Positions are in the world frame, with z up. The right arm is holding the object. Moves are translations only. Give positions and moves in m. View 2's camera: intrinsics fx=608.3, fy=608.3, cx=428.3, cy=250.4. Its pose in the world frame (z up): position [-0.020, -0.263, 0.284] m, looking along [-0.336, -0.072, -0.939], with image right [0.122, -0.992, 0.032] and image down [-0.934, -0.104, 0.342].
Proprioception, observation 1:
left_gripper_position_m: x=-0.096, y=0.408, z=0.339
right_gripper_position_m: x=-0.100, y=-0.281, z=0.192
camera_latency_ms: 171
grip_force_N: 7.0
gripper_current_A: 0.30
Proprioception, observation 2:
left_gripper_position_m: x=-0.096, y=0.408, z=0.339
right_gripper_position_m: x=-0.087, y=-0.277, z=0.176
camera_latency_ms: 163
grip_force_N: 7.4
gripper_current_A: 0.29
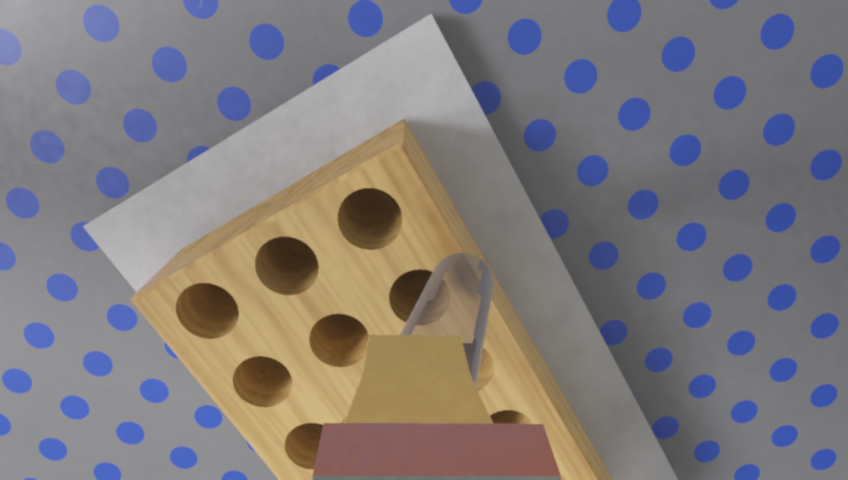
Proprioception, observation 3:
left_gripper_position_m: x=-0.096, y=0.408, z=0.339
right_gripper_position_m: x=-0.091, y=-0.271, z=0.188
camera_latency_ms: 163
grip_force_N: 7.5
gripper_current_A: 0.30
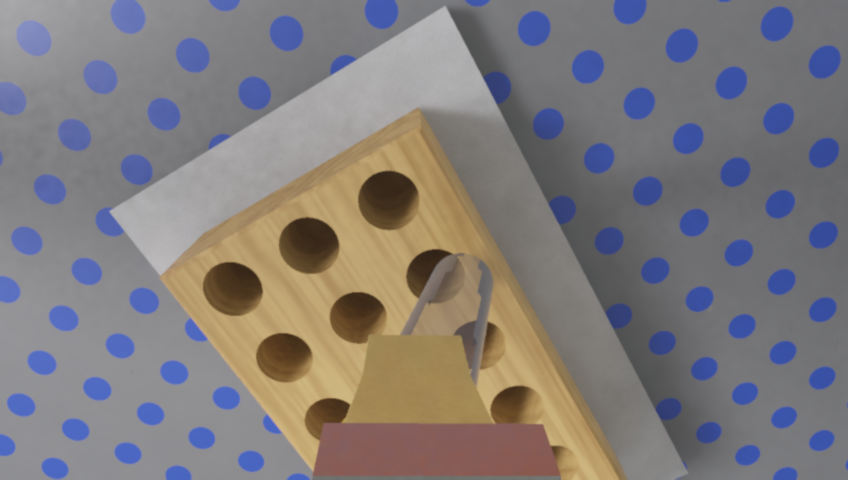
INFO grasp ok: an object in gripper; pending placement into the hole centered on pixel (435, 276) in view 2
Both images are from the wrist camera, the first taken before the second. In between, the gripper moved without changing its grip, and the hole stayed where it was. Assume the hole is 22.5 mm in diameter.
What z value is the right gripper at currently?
0.188

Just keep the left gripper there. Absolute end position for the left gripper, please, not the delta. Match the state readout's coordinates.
x=-0.096, y=0.408, z=0.339
